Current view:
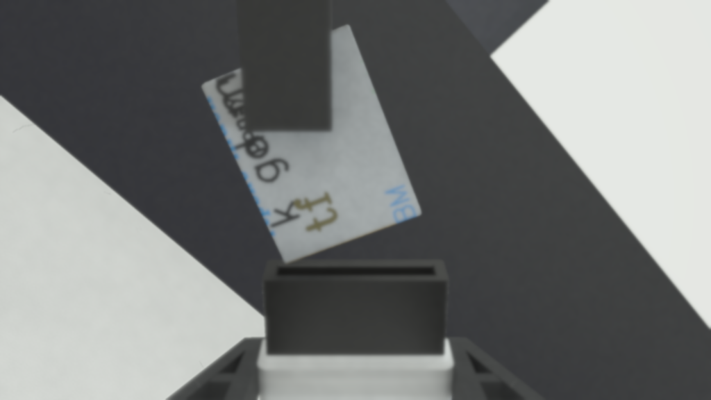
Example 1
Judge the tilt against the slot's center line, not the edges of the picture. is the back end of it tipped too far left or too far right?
left

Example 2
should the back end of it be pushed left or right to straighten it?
right

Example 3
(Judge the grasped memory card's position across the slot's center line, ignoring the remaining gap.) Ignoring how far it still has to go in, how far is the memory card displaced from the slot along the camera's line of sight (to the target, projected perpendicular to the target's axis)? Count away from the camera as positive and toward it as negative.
+3.1 mm

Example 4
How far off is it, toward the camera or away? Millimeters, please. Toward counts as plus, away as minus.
-3.1 mm

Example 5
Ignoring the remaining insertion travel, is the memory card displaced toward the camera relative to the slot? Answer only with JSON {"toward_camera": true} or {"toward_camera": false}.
{"toward_camera": false}
